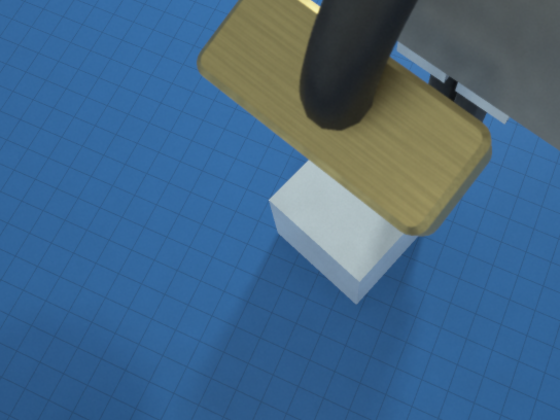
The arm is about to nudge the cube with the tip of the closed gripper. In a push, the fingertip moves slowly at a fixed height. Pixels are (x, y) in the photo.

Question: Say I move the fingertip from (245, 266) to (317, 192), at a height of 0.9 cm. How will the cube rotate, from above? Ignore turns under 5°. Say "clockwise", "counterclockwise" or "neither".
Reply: clockwise
